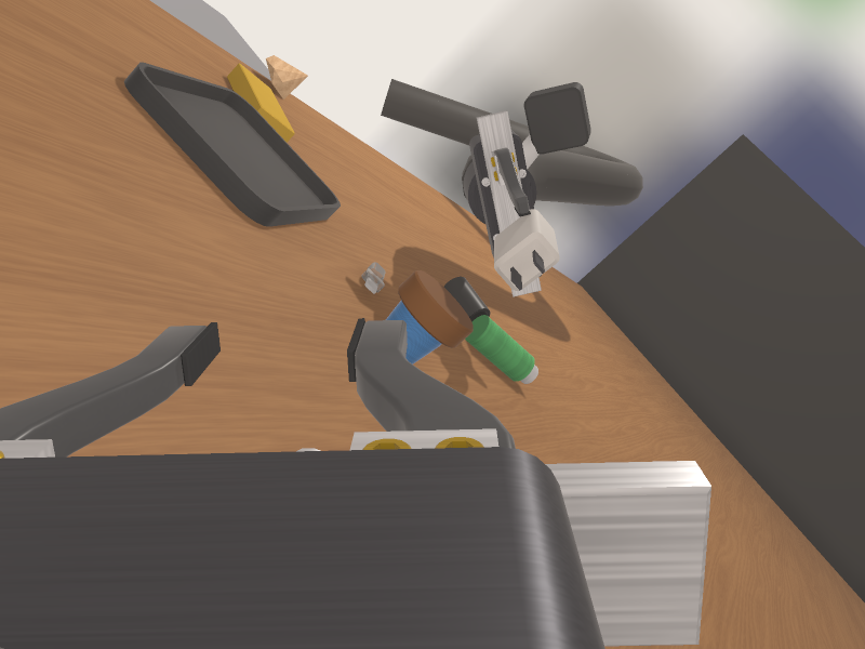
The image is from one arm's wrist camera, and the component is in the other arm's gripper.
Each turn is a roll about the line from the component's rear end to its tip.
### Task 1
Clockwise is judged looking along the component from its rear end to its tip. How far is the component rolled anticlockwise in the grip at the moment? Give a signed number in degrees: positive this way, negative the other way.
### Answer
-28.2
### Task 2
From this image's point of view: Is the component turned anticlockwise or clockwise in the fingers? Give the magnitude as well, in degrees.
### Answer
28.2° anticlockwise
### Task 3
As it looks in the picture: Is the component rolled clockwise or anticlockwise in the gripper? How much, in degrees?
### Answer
28.2° anticlockwise
